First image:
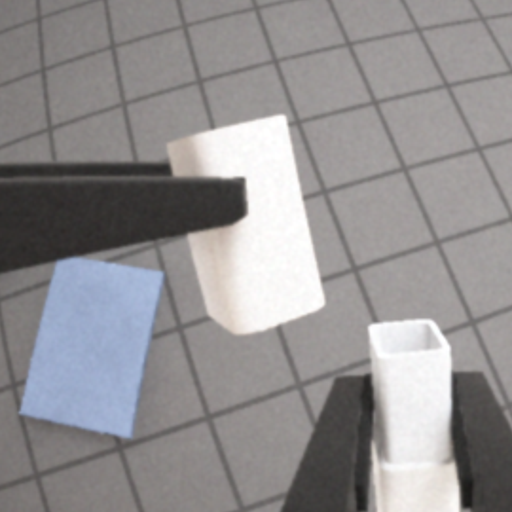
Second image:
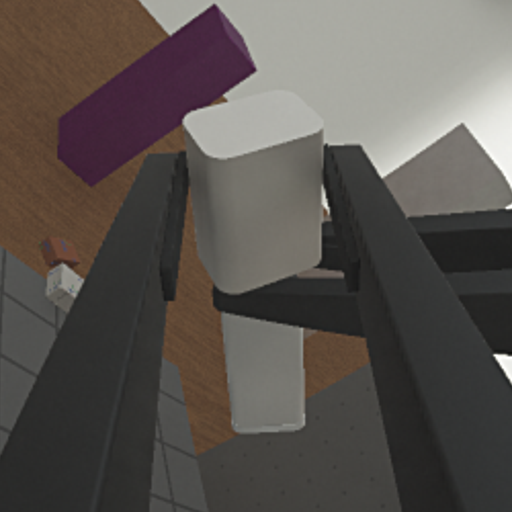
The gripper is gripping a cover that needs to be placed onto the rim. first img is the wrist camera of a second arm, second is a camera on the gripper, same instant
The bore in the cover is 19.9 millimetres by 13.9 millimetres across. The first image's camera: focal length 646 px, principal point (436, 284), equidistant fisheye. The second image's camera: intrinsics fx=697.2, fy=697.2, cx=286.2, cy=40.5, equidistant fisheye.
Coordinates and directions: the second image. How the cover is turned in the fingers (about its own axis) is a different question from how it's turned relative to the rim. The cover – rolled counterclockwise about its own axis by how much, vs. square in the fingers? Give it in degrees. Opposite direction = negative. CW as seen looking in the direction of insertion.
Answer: 23
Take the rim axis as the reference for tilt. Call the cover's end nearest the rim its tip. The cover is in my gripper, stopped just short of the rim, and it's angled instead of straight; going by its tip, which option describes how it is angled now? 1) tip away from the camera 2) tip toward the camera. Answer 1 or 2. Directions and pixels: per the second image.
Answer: 1
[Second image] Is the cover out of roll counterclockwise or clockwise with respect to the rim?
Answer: Counterclockwise
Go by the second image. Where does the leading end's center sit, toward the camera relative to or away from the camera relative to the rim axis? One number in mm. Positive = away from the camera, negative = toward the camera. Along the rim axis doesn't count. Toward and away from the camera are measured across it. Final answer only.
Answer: -27
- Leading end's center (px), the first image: (263, 309)
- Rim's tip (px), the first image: (407, 337)
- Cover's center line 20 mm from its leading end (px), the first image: (238, 205)
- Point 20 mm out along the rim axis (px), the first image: (402, 235)
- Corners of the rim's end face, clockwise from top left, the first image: (368, 325), (431, 319), (451, 351), (378, 358)
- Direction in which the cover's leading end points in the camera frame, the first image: [0.17, 0.94, 0.28]
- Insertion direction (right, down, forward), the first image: [0.03, 0.97, 0.26]
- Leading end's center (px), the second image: (259, 255)
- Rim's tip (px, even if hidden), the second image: (256, 221)
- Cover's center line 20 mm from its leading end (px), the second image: (255, 181)
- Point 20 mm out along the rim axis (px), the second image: (253, 150)
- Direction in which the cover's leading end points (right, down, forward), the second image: [0.01, 0.90, 0.43]
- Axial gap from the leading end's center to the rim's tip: 8 mm
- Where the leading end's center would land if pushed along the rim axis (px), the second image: (260, 284)
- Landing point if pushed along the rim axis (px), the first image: (268, 349)
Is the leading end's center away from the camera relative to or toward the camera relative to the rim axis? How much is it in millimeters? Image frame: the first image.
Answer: Toward, 1 mm
